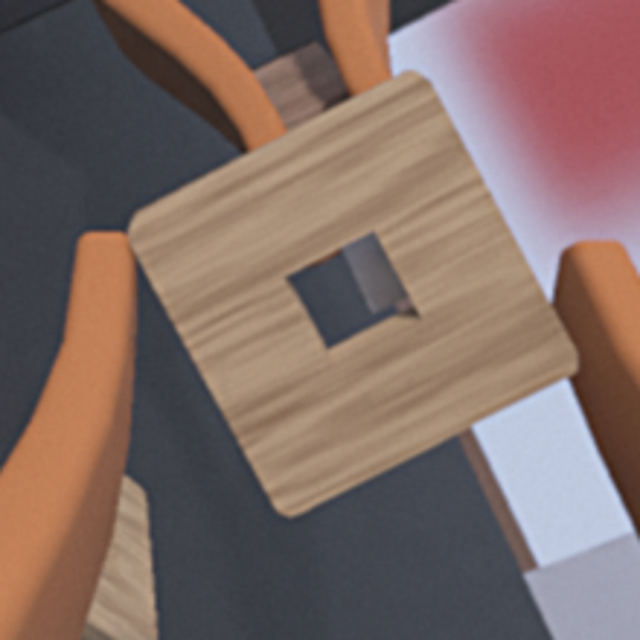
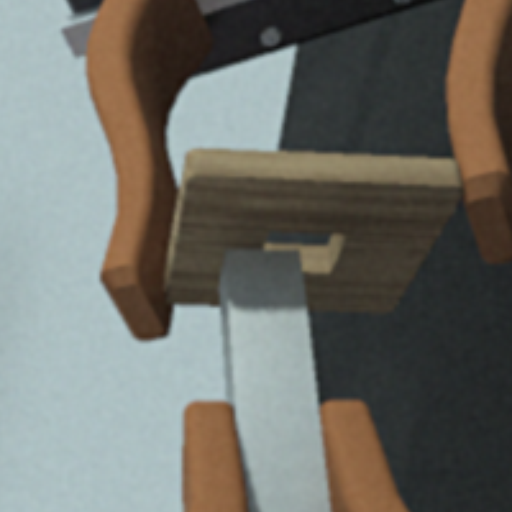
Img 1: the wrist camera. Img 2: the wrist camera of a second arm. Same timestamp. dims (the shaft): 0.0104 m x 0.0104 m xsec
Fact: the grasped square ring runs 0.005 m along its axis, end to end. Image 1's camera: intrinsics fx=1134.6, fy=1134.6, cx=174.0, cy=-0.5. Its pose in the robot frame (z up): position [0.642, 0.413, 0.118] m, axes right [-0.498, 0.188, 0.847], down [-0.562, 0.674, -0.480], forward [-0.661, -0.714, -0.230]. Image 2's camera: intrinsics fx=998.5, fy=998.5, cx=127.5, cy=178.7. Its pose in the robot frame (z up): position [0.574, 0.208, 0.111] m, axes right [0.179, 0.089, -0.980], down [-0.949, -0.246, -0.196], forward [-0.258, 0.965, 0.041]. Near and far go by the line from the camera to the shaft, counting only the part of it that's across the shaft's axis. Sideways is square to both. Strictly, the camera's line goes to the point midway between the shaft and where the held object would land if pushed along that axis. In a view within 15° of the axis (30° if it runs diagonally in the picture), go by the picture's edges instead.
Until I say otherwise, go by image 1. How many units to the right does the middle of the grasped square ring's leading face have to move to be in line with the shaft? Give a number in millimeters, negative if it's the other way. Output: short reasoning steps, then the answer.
Leading end at (347, 285), shaft at (395, 253)
Gap along the axis ≈ 2.7 mm
Pushed straight on, it lands at (344, 277)
Its miss has a component of 55.8 px to the left
Scale that way ≈ 8.77 px/mm
Offset = 55.8 / 8.77 = 6.4 mm
So: 6.4
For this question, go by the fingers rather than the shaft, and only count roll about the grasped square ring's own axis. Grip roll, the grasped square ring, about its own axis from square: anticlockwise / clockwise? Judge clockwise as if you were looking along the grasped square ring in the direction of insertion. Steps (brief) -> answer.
Across its leading end, its midline runs from (203, 359) to (494, 208)
Square in the fingers, that would run from (183, 281) to (513, 289)
So it's rolled about 29° anticlockwise
So: Anticlockwise
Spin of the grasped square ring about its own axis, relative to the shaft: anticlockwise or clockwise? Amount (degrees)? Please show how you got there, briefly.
Across its leading end, its midline runs from (203, 359) to (494, 208)
Matched to the shaft, that would run from (199, 352) to (498, 216)
So it's rolled about 3° anticlockwise
So: Anticlockwise, 3 degrees
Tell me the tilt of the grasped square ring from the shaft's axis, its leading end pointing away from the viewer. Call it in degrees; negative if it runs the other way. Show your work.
If it were straight, the grasped square ring would be seen about 20° from end-on
It's seen about 18° from end-on
Its rear end leans 20 - 18 = 2° toward the viewer, so its leading end points away from the viewer
So: 2
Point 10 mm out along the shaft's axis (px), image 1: (412, 282)
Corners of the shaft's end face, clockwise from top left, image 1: (334, 232), (417, 193), (455, 275), (372, 313)
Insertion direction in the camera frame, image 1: [0.01, -0.08, 1.00]
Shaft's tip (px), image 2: (258, 269)
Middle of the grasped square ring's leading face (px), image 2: (300, 253)
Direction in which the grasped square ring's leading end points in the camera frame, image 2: [-0.02, 0.83, -0.56]
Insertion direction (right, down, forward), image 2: [0.00, 0.81, -0.58]
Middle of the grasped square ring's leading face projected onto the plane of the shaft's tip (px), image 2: (302, 269)
